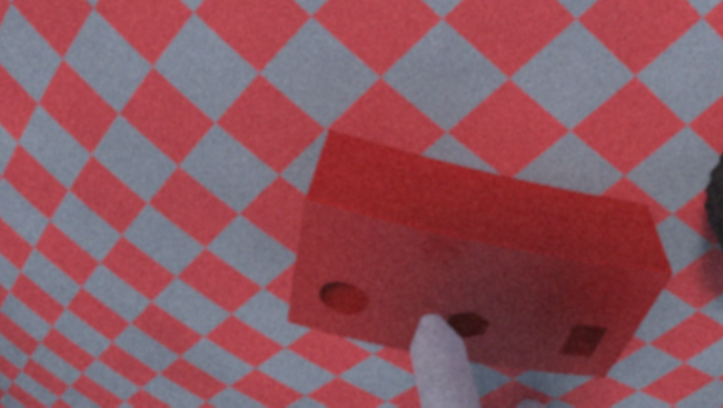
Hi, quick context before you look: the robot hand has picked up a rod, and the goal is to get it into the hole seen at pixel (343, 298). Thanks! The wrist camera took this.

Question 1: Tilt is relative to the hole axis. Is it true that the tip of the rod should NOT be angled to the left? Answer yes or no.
yes
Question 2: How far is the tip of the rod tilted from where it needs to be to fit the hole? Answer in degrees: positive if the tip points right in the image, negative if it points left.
-14°
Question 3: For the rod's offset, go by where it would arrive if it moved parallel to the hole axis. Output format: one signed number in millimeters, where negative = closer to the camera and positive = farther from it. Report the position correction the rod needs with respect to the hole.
8.3
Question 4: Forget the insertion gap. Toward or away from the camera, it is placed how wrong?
Too much toward the camera
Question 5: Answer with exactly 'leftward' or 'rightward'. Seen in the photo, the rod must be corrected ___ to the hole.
leftward
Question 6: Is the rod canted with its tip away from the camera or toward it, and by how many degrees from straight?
Tip toward the camera, 14°
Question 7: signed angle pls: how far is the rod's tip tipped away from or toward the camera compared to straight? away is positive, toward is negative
-14°
